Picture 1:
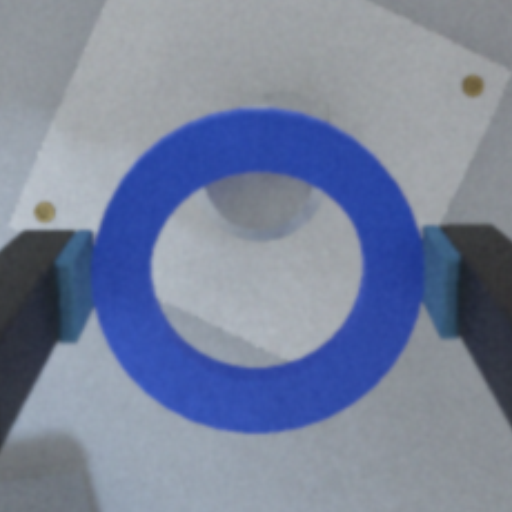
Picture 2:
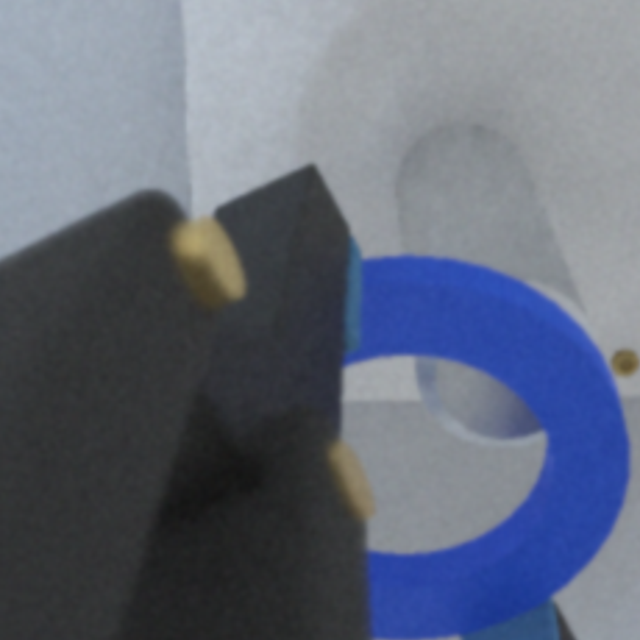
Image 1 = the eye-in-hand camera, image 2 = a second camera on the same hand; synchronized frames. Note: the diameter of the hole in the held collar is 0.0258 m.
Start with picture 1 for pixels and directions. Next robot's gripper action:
Swing the held collar's rear end 6° left and 5° up in the image, pivoting on its leading end. Move the held collar 11.0 mm up in the image. Then slide it straight on.
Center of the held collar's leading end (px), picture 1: (257, 268)
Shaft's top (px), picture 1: (258, 175)
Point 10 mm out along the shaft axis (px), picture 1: (252, 184)
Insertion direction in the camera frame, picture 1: [0.07, -0.14, 0.99]
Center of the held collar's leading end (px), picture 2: (406, 445)
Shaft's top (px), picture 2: (509, 373)
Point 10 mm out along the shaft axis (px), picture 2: (522, 423)
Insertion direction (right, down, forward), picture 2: [-0.08, -0.44, 0.90]
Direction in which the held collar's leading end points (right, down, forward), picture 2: [-0.06, -0.55, 0.83]
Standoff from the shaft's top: 4.7 mm
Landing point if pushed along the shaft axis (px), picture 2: (404, 422)
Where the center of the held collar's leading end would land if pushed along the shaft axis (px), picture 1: (260, 261)

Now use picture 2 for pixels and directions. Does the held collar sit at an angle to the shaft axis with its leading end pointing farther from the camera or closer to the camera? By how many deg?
7° closer

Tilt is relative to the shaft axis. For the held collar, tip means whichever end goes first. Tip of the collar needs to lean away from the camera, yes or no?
Yes

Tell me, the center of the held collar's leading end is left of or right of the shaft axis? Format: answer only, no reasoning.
Left

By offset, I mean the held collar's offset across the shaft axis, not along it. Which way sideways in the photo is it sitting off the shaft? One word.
left
